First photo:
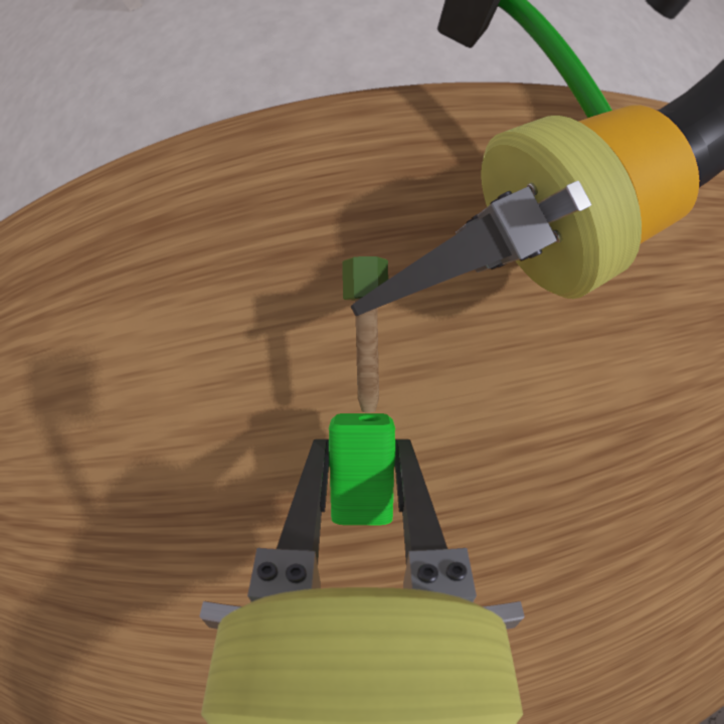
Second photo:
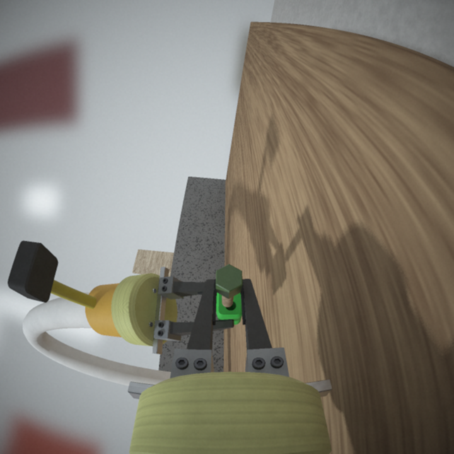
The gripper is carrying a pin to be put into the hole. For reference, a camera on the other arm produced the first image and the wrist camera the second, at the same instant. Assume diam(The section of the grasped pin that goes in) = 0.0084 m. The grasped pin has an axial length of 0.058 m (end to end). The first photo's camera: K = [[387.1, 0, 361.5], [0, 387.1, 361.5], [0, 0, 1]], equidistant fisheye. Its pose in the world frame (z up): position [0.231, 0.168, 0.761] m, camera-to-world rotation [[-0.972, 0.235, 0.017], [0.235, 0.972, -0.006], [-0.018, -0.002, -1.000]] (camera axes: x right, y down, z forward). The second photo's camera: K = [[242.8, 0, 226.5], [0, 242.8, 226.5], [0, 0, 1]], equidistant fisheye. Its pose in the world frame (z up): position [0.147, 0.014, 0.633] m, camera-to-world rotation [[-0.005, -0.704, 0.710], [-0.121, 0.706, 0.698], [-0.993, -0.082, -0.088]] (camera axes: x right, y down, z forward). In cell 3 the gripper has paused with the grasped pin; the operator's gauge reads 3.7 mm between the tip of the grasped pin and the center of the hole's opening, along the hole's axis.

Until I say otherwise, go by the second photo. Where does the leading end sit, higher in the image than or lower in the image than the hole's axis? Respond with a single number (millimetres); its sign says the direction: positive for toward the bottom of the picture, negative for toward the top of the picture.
-0.5

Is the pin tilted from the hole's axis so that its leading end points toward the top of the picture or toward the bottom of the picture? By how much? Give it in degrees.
down, 1.4 degrees

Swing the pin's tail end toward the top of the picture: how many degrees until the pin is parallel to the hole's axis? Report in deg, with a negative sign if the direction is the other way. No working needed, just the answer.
-1.4
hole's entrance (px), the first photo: (369, 418)
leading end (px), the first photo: (368, 411)
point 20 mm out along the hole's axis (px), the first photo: (370, 368)
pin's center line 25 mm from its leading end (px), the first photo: (367, 346)
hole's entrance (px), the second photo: (230, 305)
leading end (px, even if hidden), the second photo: (227, 303)
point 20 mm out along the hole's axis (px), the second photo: (230, 299)
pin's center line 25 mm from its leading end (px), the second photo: (227, 294)
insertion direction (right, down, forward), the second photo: [0.01, 0.52, 0.85]
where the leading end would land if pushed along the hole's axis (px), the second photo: (227, 304)
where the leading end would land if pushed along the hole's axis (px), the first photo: (368, 420)

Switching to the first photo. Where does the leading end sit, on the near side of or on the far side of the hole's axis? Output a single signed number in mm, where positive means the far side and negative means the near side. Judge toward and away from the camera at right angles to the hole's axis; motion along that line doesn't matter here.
-2.7

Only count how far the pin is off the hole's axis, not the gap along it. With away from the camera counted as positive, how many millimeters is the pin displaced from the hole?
-2.7 mm
